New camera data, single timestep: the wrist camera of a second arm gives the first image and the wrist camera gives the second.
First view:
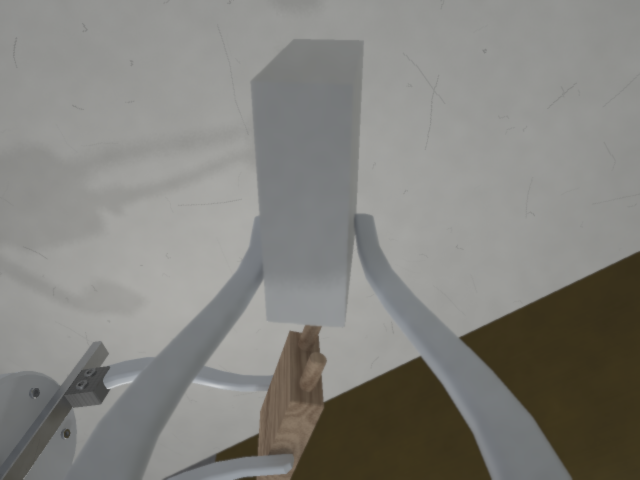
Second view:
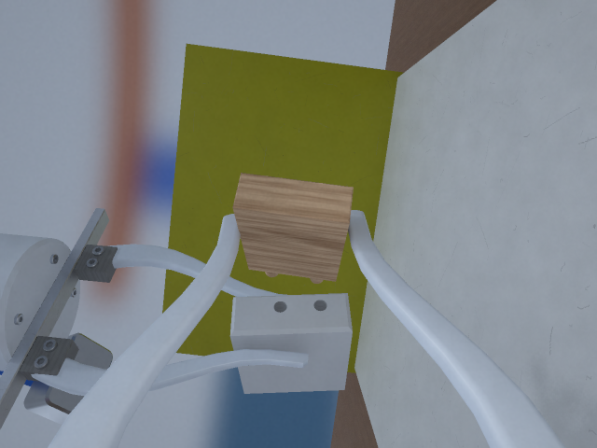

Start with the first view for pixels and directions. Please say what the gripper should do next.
Tilt the gripped part's tail end 17° right and 2° to the near side, pivoting on its leading end. Twist it 10° counterclockwise, as seen from its tail end. Move the gripped part 3.5 mm right and 1.8 mm to the far side. Then push it straight in.
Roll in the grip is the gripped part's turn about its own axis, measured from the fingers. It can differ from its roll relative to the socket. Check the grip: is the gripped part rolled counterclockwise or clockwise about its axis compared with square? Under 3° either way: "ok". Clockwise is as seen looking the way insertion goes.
Clockwise
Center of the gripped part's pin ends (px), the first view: (317, 337)
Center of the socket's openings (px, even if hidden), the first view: (328, 264)
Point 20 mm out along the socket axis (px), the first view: (327, 314)
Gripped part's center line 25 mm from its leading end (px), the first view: (298, 384)
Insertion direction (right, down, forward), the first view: [0.00, -0.86, -0.51]
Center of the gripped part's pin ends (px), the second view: (294, 274)
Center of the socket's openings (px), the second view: (300, 306)
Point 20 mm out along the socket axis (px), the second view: (299, 280)
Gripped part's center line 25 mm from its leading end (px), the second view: (294, 250)
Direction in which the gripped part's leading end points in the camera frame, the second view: [0.00, 0.44, 0.90]
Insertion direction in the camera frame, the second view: [0.02, 0.68, 0.73]
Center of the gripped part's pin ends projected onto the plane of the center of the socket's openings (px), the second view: (295, 312)
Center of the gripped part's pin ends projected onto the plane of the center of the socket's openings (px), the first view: (317, 267)
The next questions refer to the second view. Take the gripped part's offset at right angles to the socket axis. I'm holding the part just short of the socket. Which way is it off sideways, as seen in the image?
Left.
